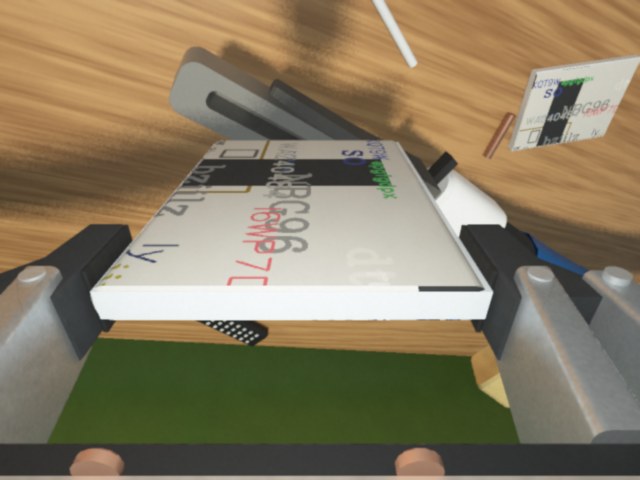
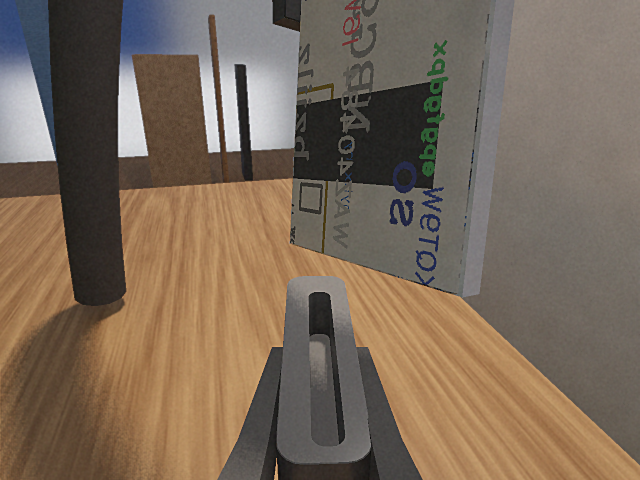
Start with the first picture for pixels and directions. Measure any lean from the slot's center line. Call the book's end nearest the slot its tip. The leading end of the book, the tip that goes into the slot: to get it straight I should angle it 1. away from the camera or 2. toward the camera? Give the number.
2
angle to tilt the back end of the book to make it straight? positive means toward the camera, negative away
-13°
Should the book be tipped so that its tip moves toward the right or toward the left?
Its tip should move toward the left.
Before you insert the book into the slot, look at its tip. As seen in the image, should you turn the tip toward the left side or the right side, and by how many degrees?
The left side, 8 degrees
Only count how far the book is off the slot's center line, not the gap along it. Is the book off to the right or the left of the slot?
It's off to the right.
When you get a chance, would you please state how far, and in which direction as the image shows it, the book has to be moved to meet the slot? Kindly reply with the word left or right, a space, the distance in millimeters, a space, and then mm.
left 10.4 mm
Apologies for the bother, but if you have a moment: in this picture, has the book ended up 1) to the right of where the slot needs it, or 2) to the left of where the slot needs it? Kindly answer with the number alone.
1
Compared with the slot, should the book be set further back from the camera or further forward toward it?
Further back
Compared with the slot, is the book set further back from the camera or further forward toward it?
Further forward
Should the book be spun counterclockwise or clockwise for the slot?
Clockwise
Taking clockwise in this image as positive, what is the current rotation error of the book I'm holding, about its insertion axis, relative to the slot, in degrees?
-33°
